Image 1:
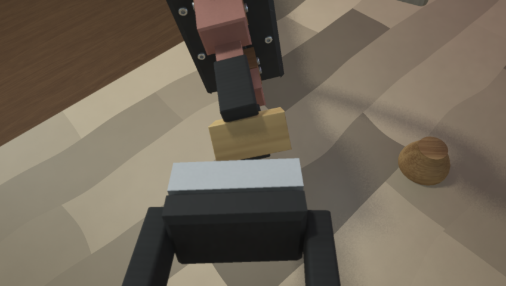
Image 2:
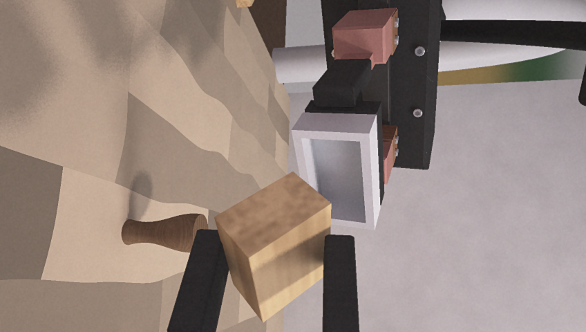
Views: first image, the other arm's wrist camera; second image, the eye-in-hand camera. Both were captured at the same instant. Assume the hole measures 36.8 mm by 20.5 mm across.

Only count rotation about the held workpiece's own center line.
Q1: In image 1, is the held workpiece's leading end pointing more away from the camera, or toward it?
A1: toward
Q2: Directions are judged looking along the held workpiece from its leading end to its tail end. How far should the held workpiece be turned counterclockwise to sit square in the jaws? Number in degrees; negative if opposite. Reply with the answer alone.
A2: 3
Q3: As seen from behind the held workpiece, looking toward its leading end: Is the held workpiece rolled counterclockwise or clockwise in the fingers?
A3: counterclockwise
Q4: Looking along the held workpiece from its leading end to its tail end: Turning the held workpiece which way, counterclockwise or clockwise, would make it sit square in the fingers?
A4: counterclockwise
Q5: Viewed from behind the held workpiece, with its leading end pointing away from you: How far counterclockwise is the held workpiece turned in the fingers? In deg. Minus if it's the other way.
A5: 3
